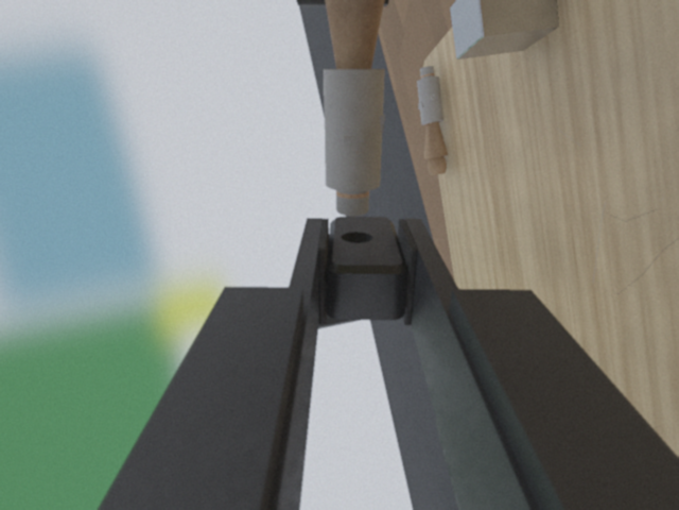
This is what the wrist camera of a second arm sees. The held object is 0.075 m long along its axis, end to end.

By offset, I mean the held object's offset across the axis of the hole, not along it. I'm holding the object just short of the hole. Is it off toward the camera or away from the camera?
It's off toward the camera.
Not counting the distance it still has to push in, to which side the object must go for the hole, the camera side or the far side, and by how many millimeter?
To the far side, 5.0 mm.
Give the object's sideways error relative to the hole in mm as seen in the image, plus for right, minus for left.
-1.6 mm
